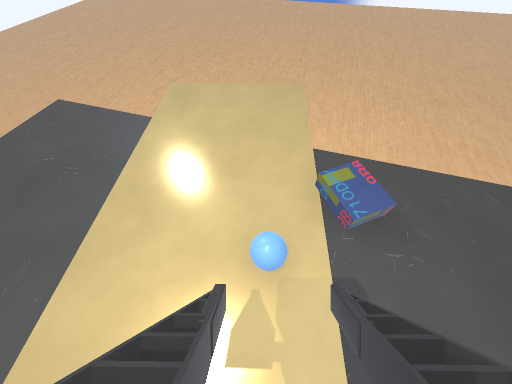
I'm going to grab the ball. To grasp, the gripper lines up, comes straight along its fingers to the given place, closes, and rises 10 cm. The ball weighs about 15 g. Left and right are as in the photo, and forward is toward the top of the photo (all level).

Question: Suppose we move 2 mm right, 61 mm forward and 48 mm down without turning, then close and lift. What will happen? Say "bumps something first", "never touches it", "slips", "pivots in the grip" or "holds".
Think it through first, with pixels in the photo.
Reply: Open fingertips: (240, 231) and (304, 231)
Their height above the table: 31 mm
Way in: clear.
The fingers overlap it by 11 mm from their tips.
They meet a corner or a slope.
That's too steep for friction to hold.
Answer: slips

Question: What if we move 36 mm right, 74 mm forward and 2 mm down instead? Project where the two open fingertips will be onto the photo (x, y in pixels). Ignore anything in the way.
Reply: (279, 192) and (355, 191)

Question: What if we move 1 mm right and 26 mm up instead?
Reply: (220, 289) and (347, 290)

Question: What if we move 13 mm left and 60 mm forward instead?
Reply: (216, 207) and (296, 207)

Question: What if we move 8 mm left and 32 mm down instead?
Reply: (221, 302) and (305, 303)

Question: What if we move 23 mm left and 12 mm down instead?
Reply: (193, 299) and (288, 299)

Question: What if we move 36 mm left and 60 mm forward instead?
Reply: (185, 207) and (265, 206)

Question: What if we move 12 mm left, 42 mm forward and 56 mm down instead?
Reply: (225, 254) and (290, 254)

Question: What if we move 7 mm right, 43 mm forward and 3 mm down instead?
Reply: (242, 229) and (326, 229)
